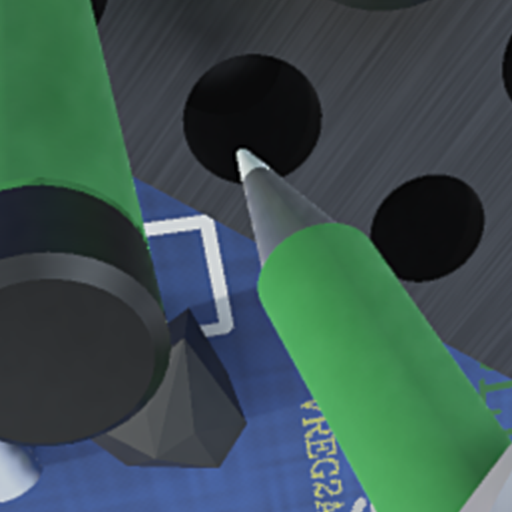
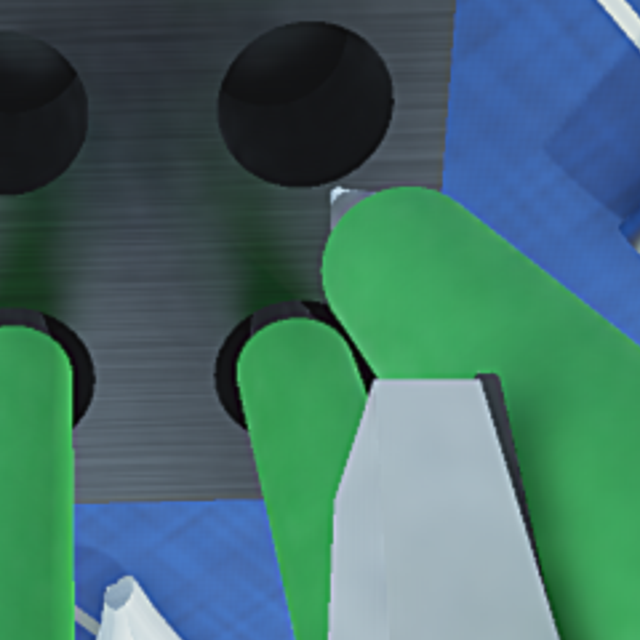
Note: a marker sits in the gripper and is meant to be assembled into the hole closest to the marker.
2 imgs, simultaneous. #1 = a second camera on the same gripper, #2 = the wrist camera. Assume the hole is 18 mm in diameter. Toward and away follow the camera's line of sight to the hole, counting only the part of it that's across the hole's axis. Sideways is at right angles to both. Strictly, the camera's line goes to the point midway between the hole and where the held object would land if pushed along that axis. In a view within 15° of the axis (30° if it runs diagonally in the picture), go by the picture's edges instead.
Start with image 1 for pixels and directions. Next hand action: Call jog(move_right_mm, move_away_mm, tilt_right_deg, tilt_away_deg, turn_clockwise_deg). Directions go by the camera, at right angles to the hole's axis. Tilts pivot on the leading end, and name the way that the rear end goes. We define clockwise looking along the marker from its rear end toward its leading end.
jog(3.0, 2.9, -4, -9, 0)
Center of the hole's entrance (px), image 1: [254, 121]
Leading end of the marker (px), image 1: [242, 153]
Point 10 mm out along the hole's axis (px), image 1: [269, 152]
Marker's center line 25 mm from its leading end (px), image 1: [318, 274]
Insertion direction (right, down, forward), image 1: [-0.38, -0.53, 0.76]
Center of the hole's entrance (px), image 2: [305, 106]
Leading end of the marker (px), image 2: [337, 194]
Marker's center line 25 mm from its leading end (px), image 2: [404, 266]
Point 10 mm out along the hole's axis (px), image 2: [321, 141]
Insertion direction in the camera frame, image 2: [0.00, -0.38, 0.92]
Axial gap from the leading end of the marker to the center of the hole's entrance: 13.6 mm
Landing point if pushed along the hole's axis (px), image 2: [314, 143]
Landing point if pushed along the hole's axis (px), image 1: [223, 111]
